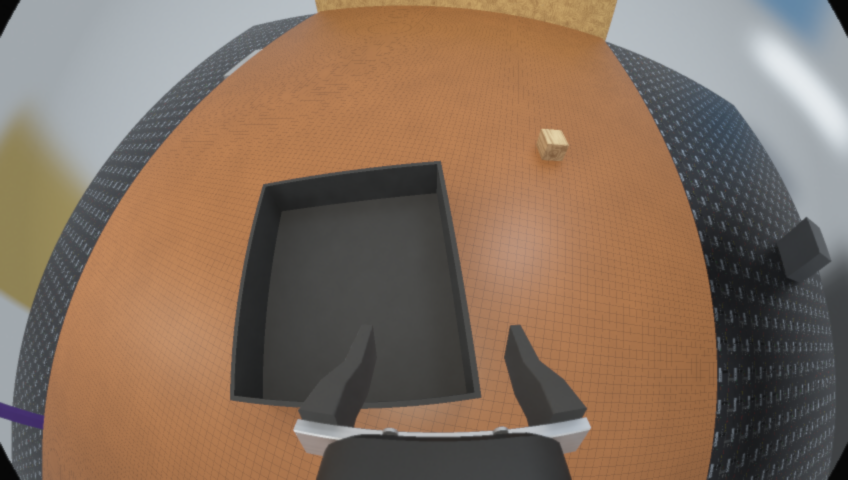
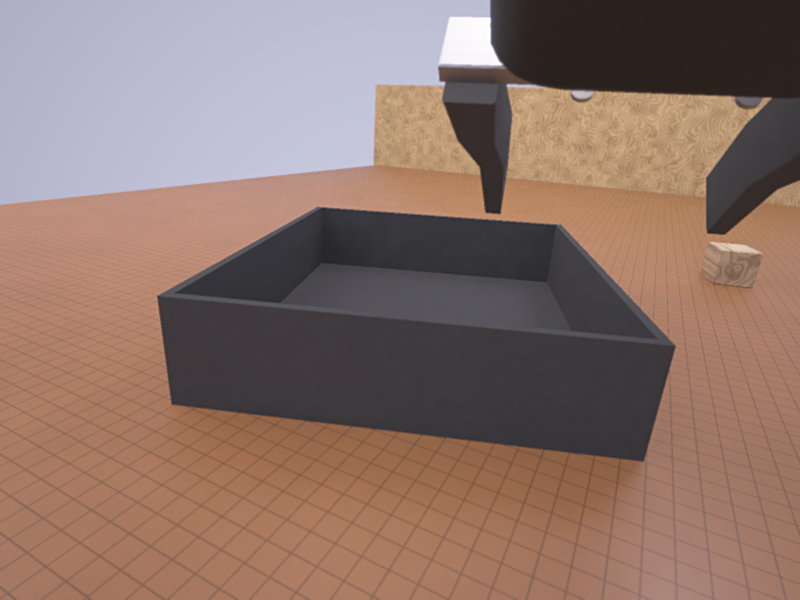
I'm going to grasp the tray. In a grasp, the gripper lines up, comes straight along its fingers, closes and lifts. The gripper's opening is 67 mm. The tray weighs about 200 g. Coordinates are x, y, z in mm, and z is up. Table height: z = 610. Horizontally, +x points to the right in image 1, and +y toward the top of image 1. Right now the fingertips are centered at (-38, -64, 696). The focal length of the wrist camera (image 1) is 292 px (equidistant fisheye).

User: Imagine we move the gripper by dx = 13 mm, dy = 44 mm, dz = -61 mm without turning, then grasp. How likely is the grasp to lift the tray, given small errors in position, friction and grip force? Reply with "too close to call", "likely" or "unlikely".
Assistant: likely

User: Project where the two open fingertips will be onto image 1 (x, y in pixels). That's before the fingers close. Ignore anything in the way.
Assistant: (409, 299) and (498, 299)
